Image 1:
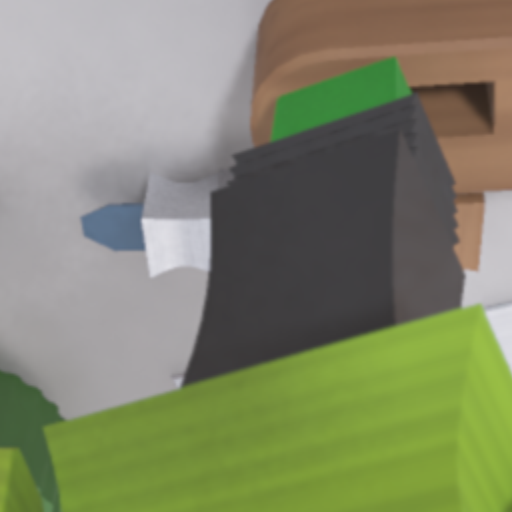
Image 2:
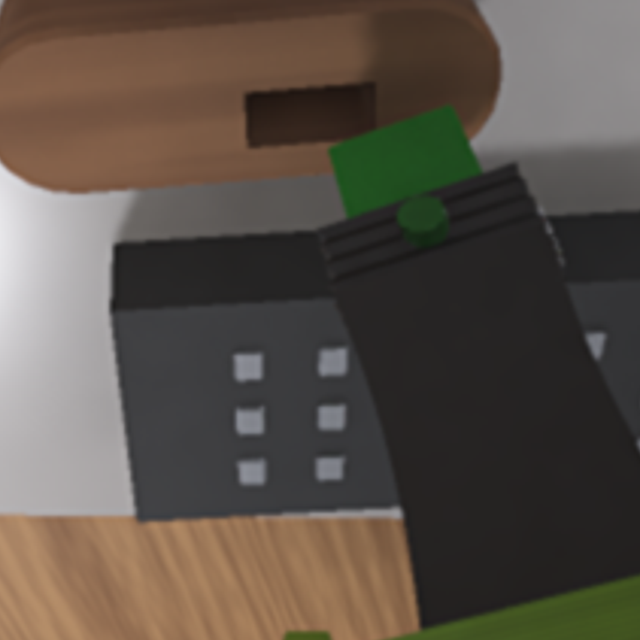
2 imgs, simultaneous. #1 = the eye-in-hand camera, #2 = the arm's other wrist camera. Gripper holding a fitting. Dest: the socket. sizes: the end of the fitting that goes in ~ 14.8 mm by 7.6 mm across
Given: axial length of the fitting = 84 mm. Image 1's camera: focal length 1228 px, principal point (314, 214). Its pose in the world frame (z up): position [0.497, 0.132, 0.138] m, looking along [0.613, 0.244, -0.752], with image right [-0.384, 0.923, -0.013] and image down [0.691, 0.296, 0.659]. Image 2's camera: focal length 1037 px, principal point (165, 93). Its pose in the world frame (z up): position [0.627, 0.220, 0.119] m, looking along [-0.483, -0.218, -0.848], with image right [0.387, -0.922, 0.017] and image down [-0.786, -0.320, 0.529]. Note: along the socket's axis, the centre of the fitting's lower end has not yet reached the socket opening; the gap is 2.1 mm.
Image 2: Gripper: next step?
Swing the fitting's back end 6 deg closer to the camera, pivoting on its tip. Twist it 18 deg clockwise, as seen from its back end. Shift the fitting 8 mm left and 6 mm closer to the camera. Then guide it straight in.
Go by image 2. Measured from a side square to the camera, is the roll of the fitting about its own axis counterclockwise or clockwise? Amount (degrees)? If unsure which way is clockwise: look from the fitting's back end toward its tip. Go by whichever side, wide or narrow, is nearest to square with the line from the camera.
0 deg
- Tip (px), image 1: (348, 101)
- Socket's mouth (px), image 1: (431, 112)
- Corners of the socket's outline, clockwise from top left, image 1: (366, 89), (494, 80), (494, 134), (370, 142)
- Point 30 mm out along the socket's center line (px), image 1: (448, 288)
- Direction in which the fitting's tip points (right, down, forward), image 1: [0.05, -0.59, 0.81]
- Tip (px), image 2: (396, 147)
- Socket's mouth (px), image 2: (310, 115)
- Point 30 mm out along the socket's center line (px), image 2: (354, 295)
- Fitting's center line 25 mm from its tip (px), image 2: (457, 313)
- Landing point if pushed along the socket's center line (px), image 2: (393, 137)
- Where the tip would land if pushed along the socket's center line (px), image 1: (348, 90)
